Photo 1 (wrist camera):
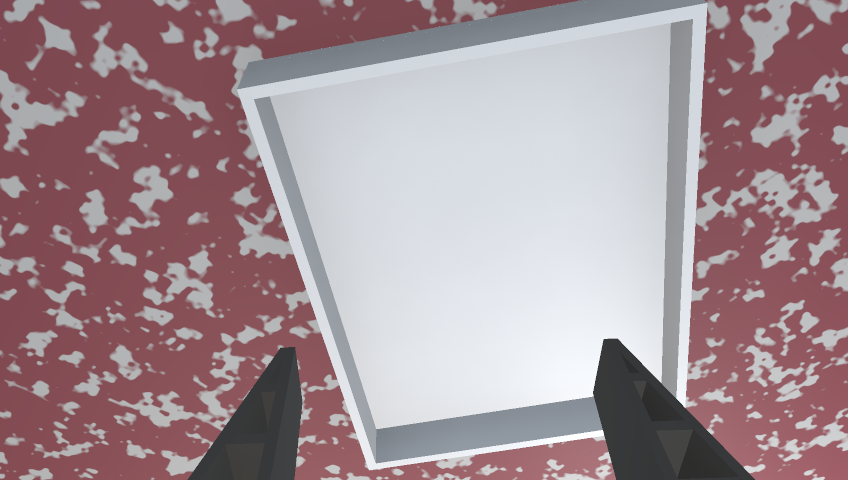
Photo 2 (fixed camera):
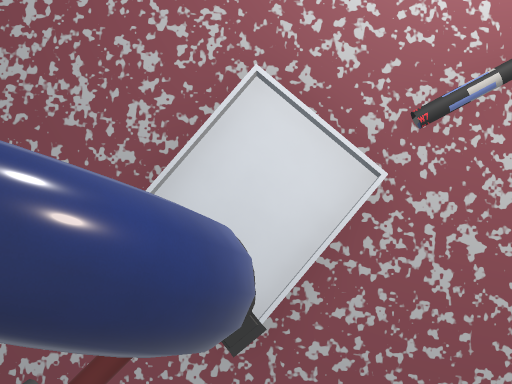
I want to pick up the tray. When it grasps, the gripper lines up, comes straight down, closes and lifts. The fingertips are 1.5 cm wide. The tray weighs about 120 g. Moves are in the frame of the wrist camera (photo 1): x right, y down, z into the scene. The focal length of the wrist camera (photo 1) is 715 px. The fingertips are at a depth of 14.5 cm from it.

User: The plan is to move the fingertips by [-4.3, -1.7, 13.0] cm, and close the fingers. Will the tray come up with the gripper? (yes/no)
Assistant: yes
